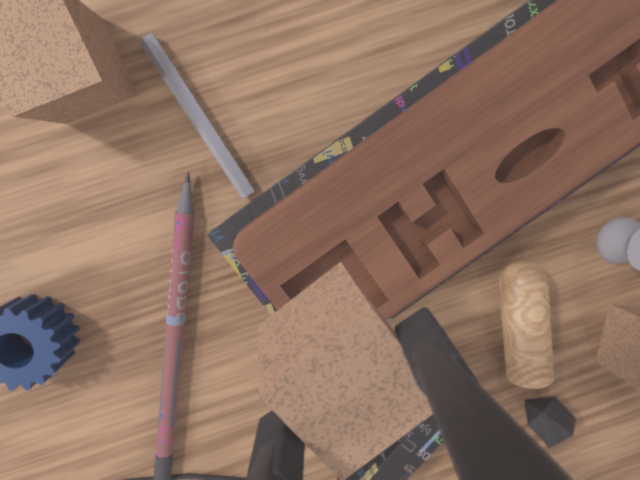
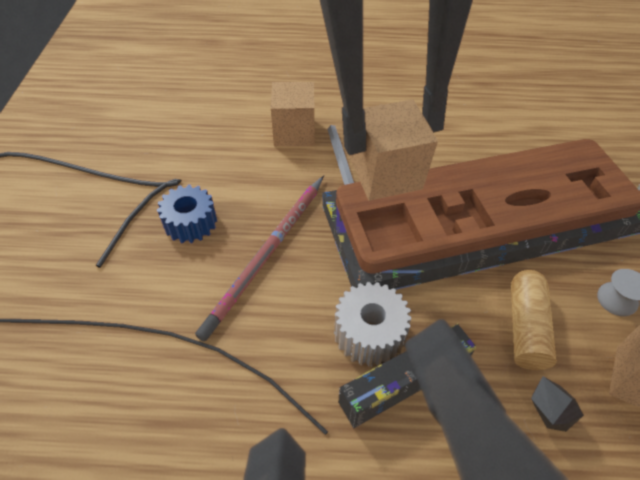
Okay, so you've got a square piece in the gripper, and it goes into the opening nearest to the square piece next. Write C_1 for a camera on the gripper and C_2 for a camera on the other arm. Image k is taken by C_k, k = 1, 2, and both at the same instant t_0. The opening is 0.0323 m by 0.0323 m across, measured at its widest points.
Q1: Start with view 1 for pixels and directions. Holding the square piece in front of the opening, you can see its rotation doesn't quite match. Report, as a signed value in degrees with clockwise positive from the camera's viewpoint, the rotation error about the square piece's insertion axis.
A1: -2 degrees
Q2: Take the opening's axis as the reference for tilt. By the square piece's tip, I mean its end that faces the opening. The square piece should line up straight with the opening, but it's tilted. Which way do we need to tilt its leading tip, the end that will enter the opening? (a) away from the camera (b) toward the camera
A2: a
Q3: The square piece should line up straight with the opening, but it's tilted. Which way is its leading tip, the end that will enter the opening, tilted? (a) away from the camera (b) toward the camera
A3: b
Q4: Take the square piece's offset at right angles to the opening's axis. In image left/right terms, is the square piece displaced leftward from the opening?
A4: Yes
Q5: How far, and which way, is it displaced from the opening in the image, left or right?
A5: 6 mm left
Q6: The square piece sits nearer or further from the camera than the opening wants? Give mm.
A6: Nearer, 4 mm.
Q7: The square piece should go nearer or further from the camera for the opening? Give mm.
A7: Further, 4 mm.
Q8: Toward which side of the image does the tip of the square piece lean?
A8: Left
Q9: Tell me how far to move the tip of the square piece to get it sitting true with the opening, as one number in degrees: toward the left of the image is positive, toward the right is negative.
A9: -2°
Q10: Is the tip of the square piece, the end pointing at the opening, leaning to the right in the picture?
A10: No
